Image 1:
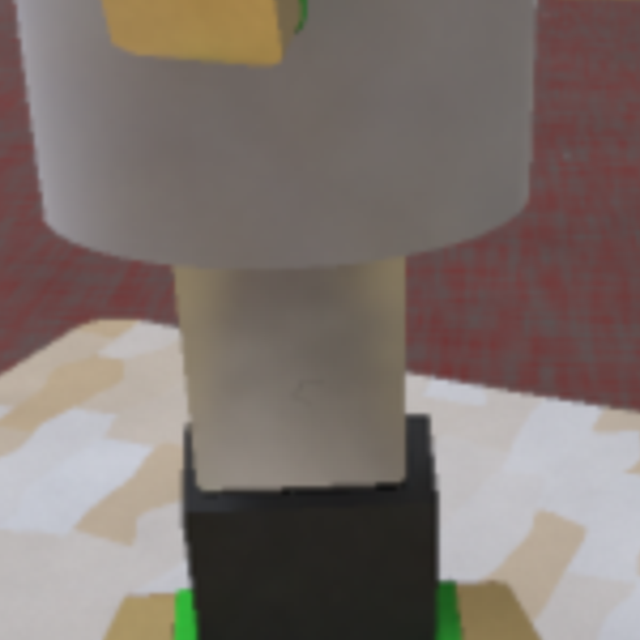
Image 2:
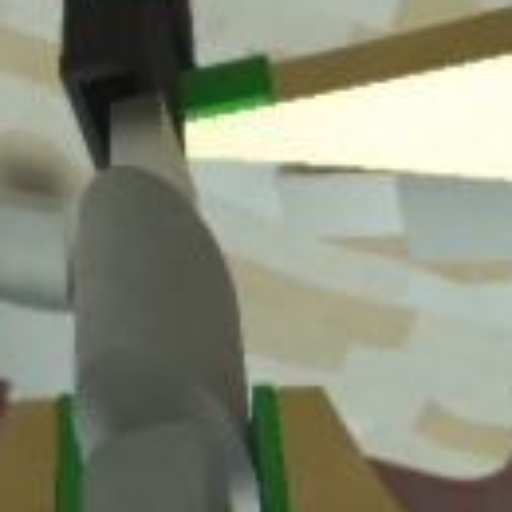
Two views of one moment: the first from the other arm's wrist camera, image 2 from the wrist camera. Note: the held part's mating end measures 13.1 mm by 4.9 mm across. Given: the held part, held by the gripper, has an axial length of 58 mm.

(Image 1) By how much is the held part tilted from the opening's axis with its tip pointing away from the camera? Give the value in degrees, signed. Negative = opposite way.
0

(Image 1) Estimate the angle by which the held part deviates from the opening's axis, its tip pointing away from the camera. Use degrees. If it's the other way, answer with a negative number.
0

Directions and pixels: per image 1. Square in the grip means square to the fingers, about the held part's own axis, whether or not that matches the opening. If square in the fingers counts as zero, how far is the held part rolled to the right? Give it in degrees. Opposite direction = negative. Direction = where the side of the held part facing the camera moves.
14

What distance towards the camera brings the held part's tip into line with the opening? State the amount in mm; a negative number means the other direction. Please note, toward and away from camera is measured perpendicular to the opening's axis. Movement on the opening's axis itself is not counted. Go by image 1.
-3

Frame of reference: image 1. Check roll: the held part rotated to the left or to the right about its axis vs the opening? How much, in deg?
Right, 1°

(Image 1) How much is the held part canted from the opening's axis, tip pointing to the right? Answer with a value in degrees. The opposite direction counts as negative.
0
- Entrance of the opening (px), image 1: (308, 462)
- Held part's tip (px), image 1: (300, 460)
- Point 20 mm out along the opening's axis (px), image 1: (296, 224)
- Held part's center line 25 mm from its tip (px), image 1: (283, 141)
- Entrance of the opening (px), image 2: (125, 131)
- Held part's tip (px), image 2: (154, 146)
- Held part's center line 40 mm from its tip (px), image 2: (168, 442)
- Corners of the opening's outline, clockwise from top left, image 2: (79, 84), (132, 71), (169, 176), (119, 188)
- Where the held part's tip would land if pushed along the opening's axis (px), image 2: (154, 128)
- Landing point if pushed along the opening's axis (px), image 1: (302, 492)
